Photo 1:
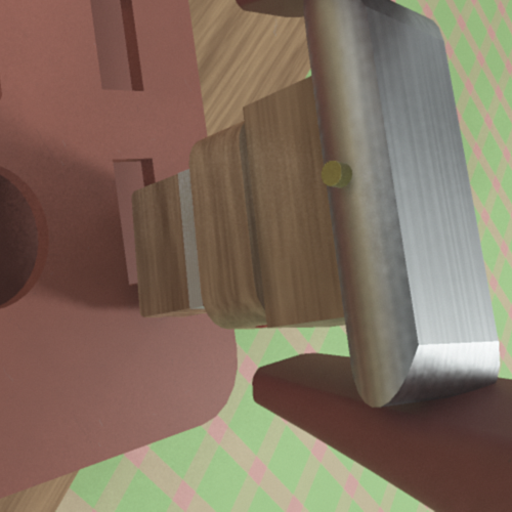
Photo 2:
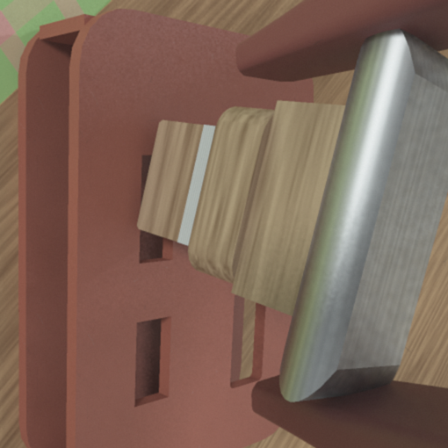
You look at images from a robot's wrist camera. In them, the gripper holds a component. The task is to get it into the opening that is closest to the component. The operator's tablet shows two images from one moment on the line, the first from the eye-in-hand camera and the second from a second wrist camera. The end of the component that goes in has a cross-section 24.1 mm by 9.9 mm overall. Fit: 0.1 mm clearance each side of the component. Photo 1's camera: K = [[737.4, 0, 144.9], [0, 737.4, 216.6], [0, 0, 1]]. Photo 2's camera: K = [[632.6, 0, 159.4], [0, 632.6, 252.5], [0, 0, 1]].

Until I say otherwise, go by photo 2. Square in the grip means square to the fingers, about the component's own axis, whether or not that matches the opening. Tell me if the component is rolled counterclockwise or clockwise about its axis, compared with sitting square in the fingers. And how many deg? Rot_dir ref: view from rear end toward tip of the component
Clockwise, 9 degrees
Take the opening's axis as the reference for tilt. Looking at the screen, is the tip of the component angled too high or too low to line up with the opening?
Too high
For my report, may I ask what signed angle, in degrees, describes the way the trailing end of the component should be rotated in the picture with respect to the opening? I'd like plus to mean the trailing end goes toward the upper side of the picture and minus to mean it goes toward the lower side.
+6°
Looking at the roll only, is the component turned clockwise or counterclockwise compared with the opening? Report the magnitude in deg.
Clockwise, 9 degrees
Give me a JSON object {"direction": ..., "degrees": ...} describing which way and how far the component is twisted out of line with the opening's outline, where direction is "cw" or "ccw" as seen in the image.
{"direction": "cw", "degrees": 9}
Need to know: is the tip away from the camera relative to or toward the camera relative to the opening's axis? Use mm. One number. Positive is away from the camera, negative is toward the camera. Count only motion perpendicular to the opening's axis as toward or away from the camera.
-1
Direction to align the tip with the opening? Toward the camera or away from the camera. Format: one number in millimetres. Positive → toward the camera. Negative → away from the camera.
-1
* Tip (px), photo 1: (154, 255)
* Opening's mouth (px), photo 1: (141, 220)
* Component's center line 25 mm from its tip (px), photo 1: (249, 228)
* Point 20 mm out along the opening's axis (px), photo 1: (213, 206)
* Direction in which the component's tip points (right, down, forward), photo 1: [-0.63, 0.22, 0.75]
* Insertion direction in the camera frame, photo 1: [-0.64, 0.12, 0.76]
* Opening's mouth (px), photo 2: (157, 209)
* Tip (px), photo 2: (163, 177)
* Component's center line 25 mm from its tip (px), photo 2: (246, 196)
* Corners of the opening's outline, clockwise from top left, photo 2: (141, 154), (176, 155), (172, 260), (139, 263)
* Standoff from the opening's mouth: 2 mm
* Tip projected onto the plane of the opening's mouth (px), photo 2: (157, 177)
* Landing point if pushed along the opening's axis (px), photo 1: (147, 256)
